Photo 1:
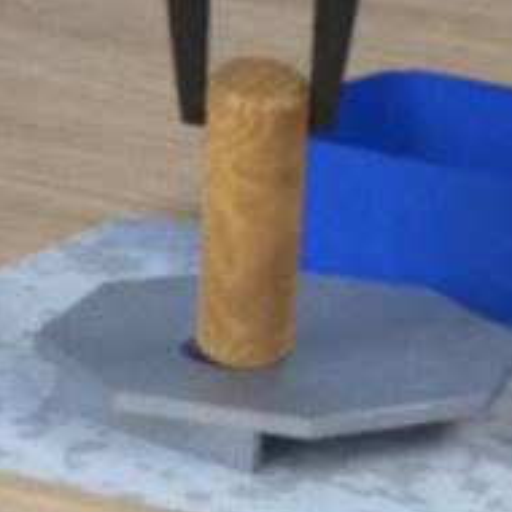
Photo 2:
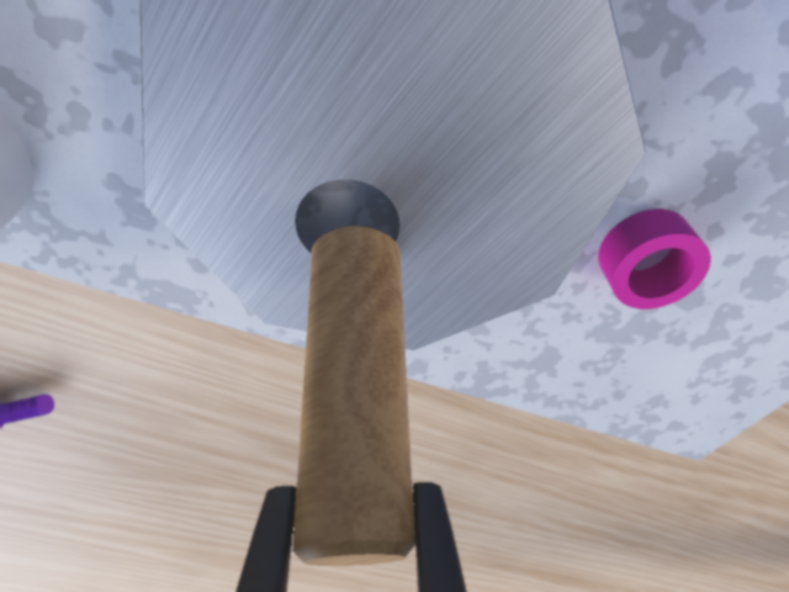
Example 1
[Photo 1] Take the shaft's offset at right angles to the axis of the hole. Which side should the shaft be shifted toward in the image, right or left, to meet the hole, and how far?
Left, 2 mm
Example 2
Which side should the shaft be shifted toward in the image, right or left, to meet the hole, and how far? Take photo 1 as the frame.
Left, 2 mm
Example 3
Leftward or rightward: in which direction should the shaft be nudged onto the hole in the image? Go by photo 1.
Leftward
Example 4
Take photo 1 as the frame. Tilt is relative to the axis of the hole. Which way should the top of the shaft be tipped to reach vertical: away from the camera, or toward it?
away
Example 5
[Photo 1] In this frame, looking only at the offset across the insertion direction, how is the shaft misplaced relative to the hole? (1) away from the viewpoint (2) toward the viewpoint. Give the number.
2
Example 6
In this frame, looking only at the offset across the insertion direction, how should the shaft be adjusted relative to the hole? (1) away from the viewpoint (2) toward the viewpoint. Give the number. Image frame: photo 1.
1
